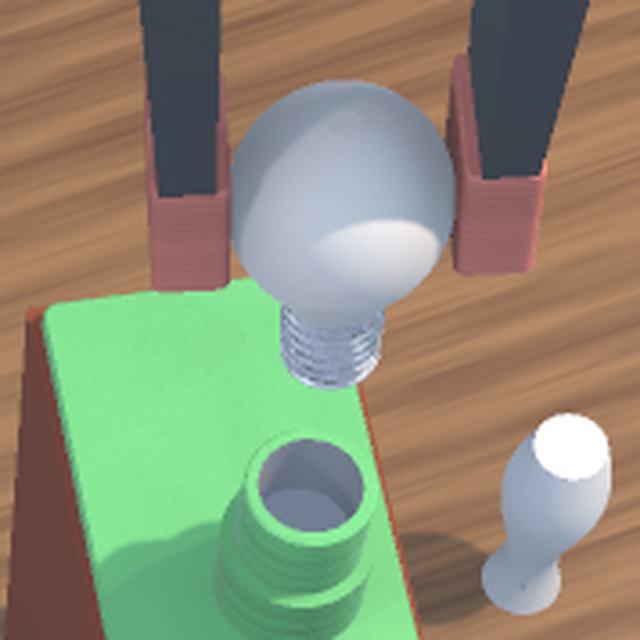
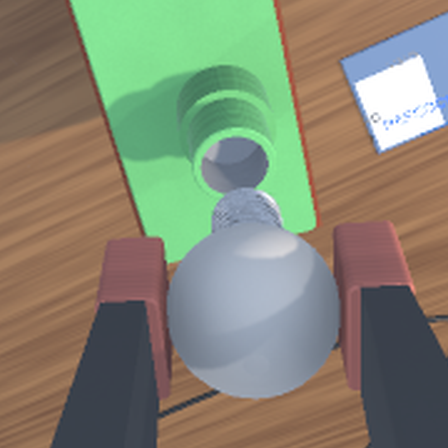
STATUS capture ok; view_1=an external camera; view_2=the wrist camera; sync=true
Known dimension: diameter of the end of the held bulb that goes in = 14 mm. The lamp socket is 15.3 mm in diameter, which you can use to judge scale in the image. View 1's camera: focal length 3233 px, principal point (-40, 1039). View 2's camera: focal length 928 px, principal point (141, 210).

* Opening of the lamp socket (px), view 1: (310, 485)
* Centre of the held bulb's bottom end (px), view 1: (330, 350)
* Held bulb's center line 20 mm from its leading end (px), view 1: (336, 256)
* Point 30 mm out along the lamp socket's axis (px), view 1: (337, 372)
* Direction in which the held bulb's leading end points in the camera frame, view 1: [0.06, 0.42, 0.91]
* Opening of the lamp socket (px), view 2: (234, 166)
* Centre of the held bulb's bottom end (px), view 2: (246, 217)
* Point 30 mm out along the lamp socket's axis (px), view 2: (251, 244)
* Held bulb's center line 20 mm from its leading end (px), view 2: (250, 272)
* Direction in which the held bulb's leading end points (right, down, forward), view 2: [0.06, -0.49, 0.87]
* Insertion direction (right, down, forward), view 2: [-0.03, -0.55, 0.83]
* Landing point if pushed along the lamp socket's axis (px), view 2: (231, 147)
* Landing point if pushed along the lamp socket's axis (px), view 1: (305, 455)
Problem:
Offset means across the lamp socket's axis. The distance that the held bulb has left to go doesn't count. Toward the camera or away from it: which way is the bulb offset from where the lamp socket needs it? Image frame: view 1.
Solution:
Away
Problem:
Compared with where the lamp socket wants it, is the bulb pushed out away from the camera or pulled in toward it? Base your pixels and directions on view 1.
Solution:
Pushed out
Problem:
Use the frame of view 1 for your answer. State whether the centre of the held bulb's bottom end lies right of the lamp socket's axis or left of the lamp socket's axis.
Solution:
Left
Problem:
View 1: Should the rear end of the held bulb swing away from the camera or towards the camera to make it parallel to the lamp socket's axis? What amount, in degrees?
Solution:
3 degrees towards
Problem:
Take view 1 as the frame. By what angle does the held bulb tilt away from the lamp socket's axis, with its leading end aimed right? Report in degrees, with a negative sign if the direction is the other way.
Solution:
6
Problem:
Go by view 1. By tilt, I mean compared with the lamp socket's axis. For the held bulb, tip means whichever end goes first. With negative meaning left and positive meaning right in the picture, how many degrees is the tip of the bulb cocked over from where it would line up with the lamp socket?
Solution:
6°
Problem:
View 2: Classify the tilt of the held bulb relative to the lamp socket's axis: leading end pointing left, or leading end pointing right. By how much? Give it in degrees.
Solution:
4 degrees right
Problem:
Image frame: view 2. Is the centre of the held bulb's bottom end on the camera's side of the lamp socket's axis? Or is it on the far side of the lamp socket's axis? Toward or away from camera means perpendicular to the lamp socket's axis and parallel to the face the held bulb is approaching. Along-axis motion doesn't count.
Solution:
Camera's side
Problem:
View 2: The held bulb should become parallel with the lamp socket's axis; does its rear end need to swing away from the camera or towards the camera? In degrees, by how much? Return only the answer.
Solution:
5 degrees away
